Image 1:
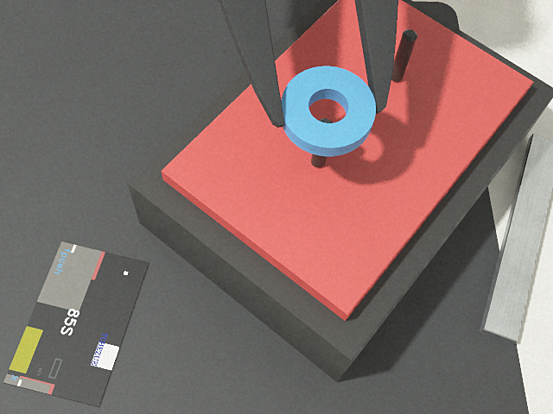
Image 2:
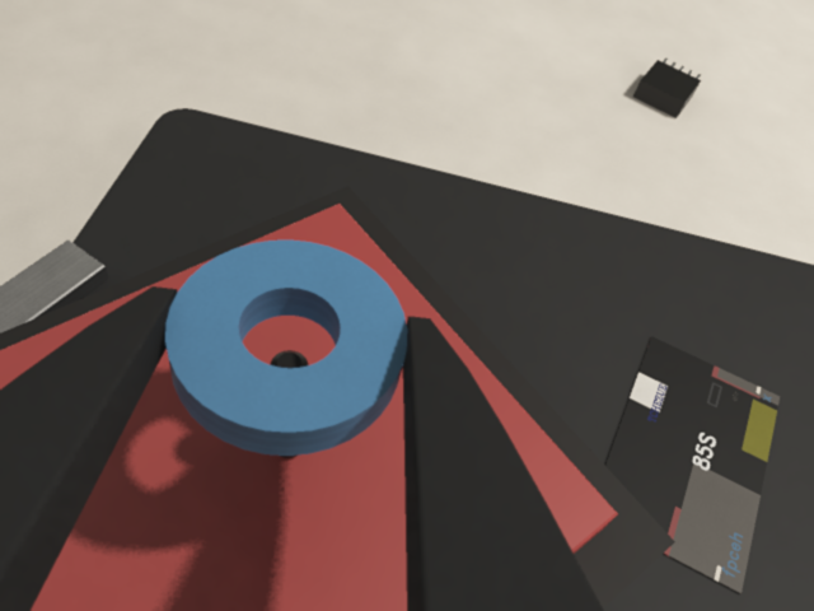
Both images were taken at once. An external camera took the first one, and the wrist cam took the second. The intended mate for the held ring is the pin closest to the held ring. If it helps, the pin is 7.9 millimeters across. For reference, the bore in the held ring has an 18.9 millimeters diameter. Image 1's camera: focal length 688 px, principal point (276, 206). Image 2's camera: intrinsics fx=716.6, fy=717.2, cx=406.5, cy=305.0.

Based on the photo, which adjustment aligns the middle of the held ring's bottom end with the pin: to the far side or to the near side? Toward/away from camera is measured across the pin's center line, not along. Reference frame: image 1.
near side
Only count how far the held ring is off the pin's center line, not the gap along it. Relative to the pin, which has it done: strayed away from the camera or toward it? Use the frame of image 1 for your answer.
away
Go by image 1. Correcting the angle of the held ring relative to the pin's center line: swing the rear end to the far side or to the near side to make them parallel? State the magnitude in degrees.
3 degrees to the far side
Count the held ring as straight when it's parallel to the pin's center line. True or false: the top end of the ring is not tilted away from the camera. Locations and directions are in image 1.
True
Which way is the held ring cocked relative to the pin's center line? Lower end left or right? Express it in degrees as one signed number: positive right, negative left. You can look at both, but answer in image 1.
0
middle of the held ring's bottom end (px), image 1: (326, 115)
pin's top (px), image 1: (325, 123)
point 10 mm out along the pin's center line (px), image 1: (328, 111)
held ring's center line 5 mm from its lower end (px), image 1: (327, 110)
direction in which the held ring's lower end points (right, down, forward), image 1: [-0.04, 0.39, 0.92]
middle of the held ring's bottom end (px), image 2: (288, 353)
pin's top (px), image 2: (289, 362)
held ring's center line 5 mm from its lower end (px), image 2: (289, 338)
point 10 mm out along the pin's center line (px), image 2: (289, 335)
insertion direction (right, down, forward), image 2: [-0.13, 0.59, 0.79]
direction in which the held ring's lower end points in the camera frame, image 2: [-0.16, 0.62, 0.77]
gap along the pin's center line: 5.1 mm
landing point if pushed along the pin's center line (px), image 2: (288, 366)
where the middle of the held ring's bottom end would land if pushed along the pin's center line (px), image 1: (325, 121)
